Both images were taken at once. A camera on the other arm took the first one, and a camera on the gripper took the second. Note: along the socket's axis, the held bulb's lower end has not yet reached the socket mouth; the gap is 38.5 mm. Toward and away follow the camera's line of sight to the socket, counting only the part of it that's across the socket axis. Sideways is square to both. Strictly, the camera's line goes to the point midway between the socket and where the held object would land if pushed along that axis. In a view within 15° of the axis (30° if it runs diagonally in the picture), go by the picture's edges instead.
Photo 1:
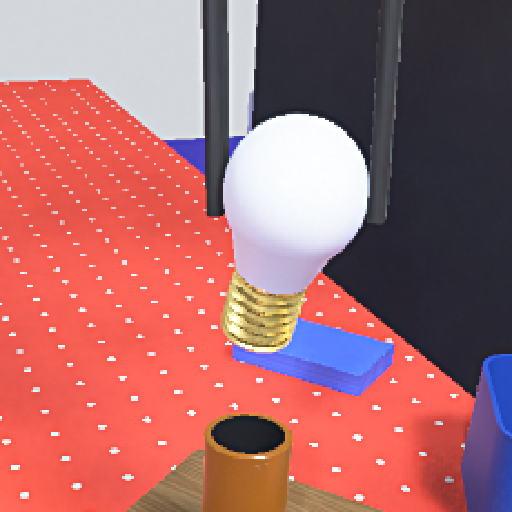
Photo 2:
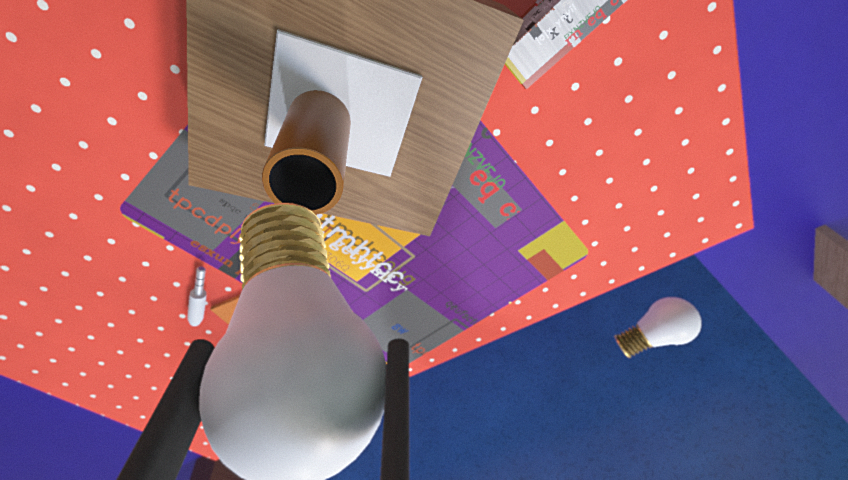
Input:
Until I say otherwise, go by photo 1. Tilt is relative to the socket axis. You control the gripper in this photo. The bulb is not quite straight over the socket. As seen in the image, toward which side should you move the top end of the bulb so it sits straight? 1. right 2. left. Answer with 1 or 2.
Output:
2
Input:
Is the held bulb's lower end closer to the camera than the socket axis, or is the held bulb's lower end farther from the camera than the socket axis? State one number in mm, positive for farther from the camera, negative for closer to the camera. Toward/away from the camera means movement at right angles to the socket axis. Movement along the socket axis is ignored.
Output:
6.2
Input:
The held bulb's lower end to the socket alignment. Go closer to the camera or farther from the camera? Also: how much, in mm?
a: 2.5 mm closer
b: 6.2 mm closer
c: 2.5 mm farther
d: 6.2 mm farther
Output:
b
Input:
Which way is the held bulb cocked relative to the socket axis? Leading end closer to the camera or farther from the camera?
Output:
Farther
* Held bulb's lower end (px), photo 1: (255, 330)
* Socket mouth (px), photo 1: (248, 434)
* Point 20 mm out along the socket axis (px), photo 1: (251, 385)
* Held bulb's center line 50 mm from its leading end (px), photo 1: (291, 205)
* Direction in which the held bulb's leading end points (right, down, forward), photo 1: [-0.20, 0.65, 0.73]
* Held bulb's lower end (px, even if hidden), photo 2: (281, 228)
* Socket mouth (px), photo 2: (303, 184)
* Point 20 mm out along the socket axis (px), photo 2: (295, 211)
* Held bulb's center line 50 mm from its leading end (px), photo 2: (297, 369)
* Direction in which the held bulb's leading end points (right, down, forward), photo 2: [-0.29, -0.75, 0.60]
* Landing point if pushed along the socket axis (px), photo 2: (298, 171)
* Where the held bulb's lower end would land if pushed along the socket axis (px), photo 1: (249, 425)
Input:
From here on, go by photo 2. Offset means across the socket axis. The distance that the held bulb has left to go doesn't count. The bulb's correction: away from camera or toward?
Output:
Away from the camera.
